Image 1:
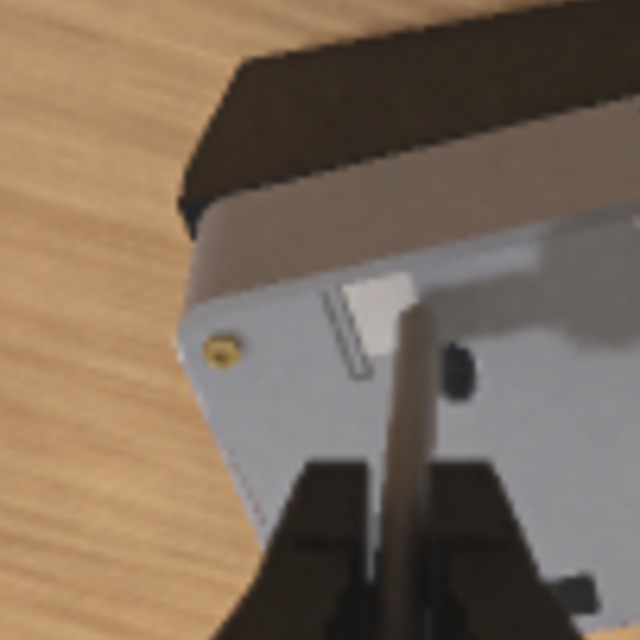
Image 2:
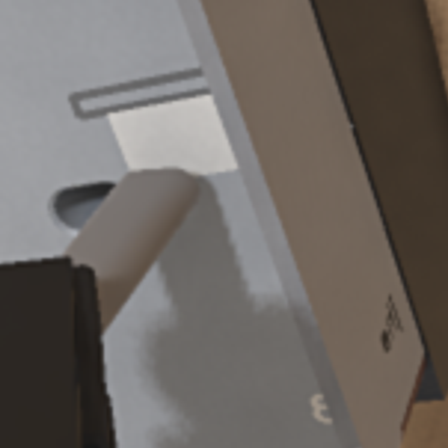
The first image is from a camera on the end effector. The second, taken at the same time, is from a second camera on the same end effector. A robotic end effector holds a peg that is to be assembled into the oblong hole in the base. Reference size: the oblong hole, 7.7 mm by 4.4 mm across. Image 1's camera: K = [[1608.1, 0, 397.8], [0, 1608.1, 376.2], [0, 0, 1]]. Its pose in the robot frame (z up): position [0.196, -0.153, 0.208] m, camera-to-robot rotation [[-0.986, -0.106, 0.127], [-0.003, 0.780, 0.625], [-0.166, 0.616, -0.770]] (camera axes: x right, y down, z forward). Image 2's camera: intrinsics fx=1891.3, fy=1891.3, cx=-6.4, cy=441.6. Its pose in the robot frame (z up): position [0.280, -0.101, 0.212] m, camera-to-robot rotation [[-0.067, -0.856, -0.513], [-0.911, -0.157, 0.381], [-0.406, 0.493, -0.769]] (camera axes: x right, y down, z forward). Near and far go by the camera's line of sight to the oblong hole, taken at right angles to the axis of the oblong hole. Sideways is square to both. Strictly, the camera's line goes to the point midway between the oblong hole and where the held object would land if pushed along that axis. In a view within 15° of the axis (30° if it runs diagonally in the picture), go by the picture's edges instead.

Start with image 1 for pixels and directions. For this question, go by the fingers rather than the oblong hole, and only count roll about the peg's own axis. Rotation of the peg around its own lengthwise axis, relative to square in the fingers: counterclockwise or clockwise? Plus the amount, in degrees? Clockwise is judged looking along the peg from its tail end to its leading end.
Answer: Counterclockwise, 11.7 degrees
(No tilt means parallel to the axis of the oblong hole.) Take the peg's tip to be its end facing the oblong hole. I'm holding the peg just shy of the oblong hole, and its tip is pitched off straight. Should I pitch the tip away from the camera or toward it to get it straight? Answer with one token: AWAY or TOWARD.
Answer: AWAY
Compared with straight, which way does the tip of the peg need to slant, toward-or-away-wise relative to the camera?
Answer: Away from the camera
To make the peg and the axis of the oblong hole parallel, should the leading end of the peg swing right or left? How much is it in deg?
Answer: Left, 3.6 degrees
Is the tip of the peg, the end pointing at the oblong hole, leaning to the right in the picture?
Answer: Yes
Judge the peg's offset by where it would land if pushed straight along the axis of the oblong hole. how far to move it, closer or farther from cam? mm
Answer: farther, 7.2 mm
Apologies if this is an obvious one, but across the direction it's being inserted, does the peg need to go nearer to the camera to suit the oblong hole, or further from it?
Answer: further
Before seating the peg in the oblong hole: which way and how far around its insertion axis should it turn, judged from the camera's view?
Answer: counterclockwise 3.9°
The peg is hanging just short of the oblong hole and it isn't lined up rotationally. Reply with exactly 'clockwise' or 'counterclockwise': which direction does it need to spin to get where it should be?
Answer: counterclockwise
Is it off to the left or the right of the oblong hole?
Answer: left
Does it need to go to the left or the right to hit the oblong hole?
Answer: right
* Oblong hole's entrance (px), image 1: (456, 374)
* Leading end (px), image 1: (419, 331)
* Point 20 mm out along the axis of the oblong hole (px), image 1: (461, 493)
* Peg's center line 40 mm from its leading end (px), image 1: (397, 621)
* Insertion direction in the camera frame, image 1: [0.00, -0.59, 0.81]
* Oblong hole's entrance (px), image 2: (93, 209)
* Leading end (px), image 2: (160, 189)
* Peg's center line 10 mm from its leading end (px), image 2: (114, 249)
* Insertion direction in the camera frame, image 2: [0.35, -0.63, 0.69]
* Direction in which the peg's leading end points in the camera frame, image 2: [0.42, -0.58, 0.70]
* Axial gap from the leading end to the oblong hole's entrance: 2.0 mm
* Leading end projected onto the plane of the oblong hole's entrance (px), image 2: (167, 176)
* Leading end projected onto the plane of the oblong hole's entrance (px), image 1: (419, 320)
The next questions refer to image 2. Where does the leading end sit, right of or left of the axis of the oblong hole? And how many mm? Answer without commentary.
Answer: Right, 4.2 mm
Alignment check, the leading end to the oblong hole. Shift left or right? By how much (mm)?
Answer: Left, 4.2 mm
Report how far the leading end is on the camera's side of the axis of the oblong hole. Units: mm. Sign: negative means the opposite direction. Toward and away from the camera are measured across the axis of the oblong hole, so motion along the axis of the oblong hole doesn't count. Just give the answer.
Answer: 6.9
